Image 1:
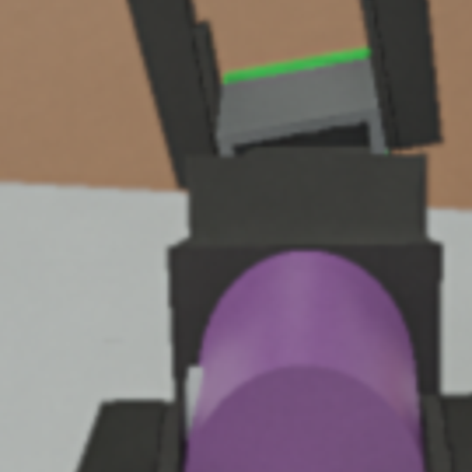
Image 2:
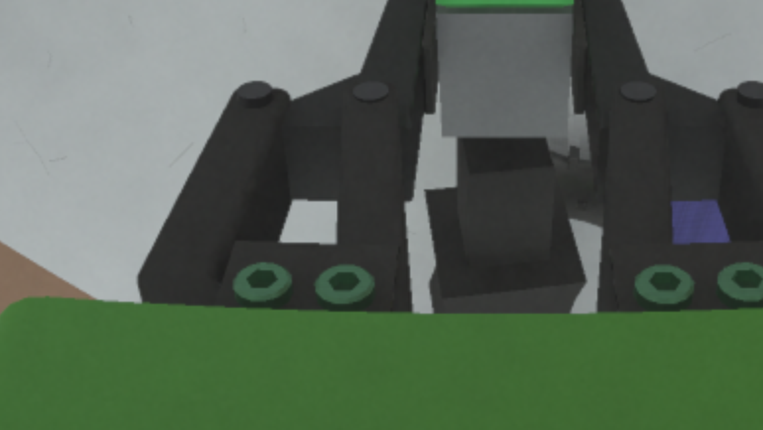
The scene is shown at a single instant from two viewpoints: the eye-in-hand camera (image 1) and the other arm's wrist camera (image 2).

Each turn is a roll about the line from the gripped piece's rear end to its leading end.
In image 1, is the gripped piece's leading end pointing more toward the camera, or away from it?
Away
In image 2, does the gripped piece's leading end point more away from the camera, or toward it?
Toward
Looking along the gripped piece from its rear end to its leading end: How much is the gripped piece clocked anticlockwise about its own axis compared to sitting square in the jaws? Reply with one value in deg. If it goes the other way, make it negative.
0.0
